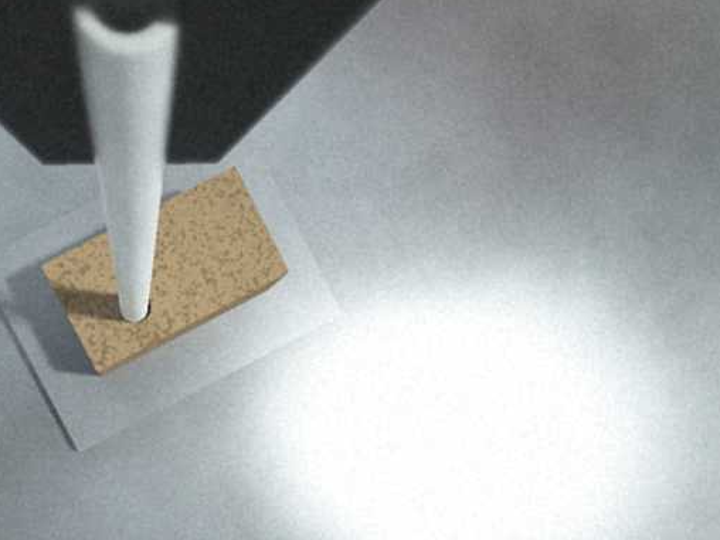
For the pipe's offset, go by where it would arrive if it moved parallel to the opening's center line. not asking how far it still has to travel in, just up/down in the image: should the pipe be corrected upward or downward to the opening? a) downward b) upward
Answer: b
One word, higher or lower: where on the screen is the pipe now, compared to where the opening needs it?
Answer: lower
